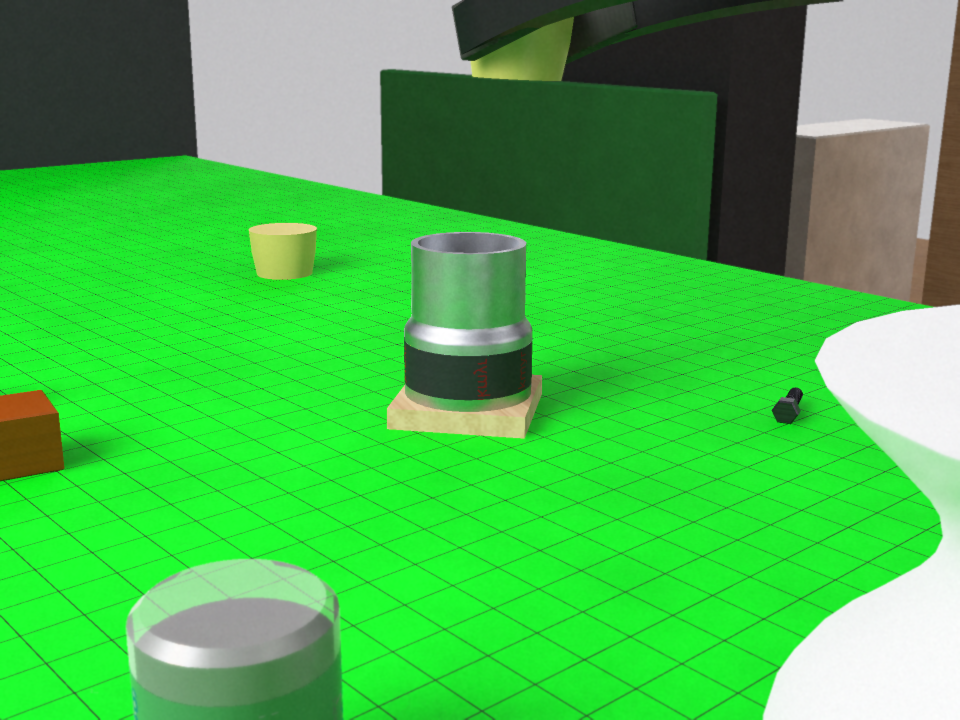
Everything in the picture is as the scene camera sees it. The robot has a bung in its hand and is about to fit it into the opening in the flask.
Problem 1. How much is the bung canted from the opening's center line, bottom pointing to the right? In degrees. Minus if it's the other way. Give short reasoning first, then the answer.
Bottom at [516, 78]
10 mm back along its center line: [518, 45]
If it were straight, that would be at [517, 45]
The difference has a component of 1.3 px to the right
At about 3.2 px/mm, that's 1.3 / 3.2 = 0.4 mm
Its top leans asin(0.4 / 10) = 2° that way, so its bottom points to the left
So: -2
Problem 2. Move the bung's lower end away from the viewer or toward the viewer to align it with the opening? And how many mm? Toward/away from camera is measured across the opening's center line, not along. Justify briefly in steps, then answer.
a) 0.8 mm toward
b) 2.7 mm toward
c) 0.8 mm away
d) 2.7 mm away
Bottom at [516, 78], opening at [468, 242]
Gap along the axis ≈ 52.0 mm
Pushed straight in, it lands at [514, 241]
Its miss has a component of 1.6 px away from the viewer
Scale that way ≈ 0.59 px/mm
Offset = 1.6 / 0.59 = 2.7 mm
So: b
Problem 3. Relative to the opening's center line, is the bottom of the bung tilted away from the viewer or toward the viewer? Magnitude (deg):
2° toward
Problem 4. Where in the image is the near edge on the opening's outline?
[467, 252]
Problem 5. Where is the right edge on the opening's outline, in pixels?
[519, 243]
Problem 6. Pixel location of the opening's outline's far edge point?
[469, 233]
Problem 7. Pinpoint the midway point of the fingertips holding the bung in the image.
[510, 36]
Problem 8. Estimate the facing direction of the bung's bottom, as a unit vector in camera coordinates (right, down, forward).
[-0.05, 0.97, 0.26]
